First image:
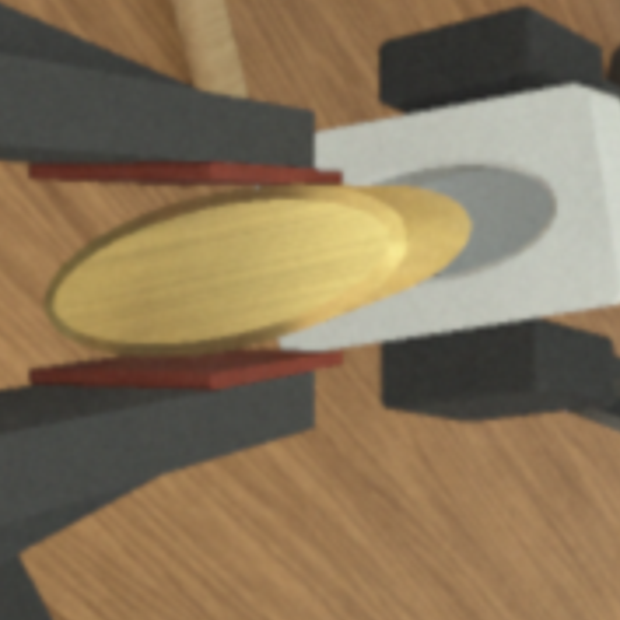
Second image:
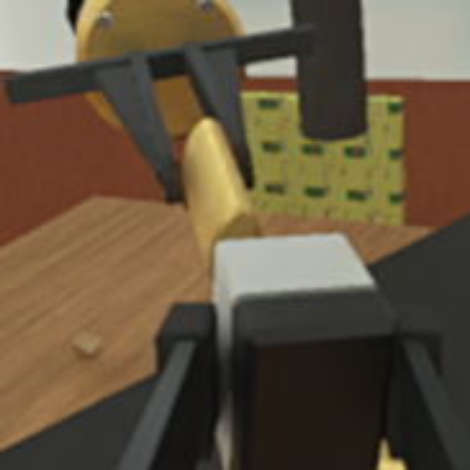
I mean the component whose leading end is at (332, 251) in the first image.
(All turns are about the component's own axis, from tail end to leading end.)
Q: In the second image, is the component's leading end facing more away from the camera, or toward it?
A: Toward
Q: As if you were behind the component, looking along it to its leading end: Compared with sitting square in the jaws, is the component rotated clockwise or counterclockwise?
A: Counterclockwise
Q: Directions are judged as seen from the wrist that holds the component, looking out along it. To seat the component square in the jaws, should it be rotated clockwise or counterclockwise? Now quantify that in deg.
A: Clockwise, 12°
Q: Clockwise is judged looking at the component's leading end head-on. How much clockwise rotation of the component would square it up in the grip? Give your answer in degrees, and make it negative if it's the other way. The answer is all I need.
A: -12
